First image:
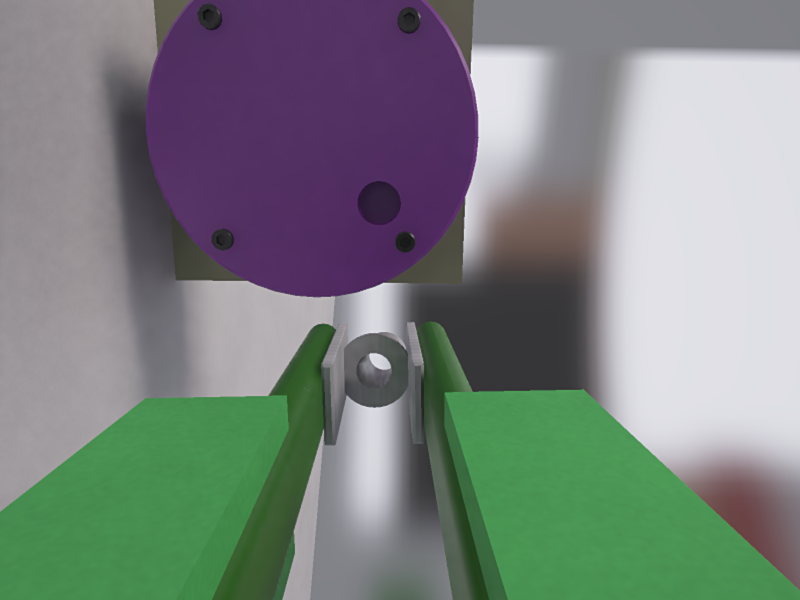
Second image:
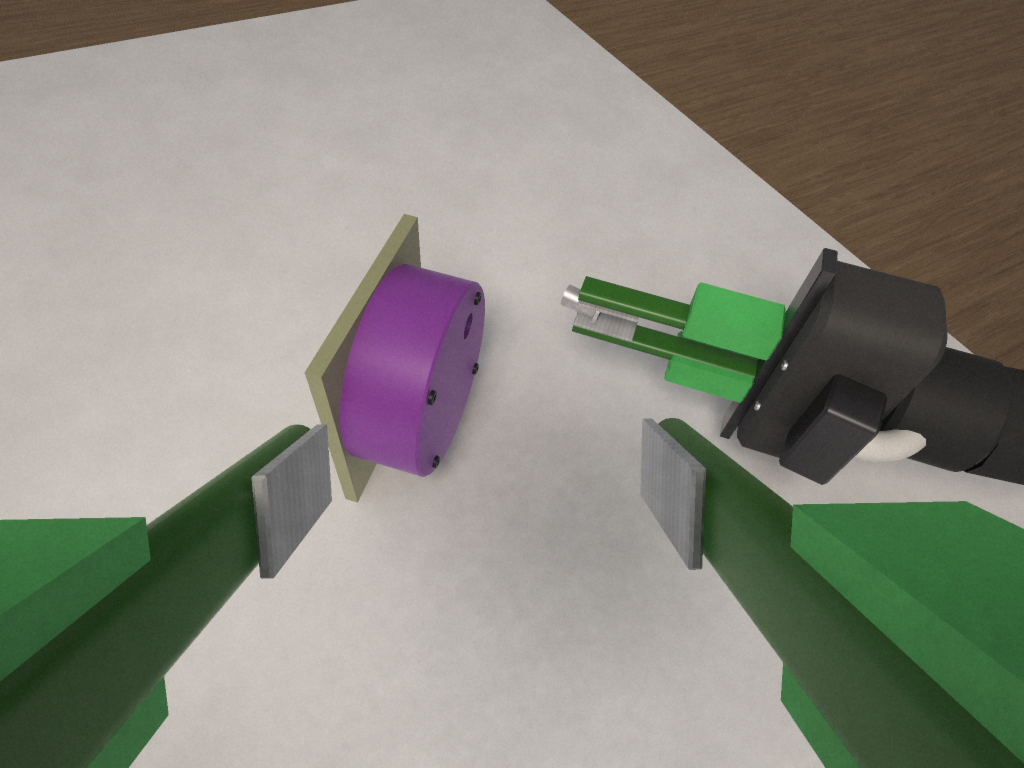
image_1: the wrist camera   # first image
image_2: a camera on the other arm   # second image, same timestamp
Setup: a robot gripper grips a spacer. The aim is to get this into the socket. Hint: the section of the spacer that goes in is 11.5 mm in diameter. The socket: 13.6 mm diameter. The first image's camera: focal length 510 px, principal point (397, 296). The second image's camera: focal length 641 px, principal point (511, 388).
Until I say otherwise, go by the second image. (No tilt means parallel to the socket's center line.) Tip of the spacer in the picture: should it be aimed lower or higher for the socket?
lower
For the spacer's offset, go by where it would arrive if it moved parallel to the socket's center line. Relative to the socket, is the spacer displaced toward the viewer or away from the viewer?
Away from the viewer
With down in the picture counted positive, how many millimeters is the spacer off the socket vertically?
-28.1 mm
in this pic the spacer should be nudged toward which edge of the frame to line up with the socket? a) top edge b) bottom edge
b
